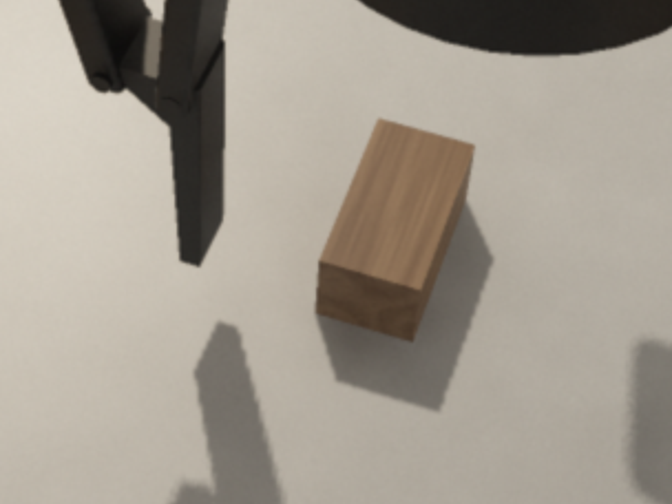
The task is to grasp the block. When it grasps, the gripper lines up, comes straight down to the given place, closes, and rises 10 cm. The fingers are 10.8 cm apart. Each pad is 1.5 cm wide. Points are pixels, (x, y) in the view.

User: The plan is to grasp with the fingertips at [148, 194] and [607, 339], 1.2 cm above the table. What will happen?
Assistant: It's held firmly, and lifts cleanly.
